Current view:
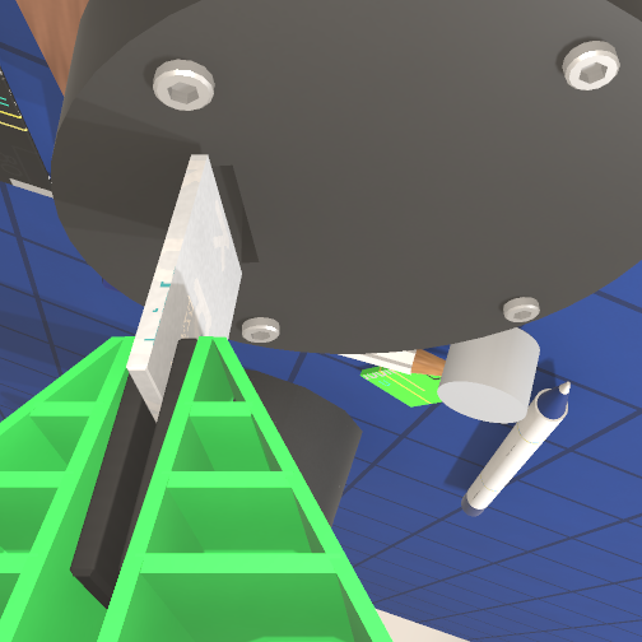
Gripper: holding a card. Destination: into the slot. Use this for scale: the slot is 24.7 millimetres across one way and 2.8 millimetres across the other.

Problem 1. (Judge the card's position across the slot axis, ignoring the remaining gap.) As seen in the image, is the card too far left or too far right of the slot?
Too far left

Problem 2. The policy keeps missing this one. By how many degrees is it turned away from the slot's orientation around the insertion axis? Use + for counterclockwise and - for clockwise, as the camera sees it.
2°

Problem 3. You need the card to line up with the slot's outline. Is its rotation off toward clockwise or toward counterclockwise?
It's off toward counterclockwise.

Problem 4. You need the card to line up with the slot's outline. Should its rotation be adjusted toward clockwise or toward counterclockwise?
It should be adjusted toward clockwise.

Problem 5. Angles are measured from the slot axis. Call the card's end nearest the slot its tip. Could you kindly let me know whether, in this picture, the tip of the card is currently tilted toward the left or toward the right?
The tip is tilted toward the right.

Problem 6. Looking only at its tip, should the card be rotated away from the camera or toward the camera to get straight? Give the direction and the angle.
Toward the camera, 7°

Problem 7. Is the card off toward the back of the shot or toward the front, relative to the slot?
Toward the front

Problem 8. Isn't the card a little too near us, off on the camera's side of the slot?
Yes
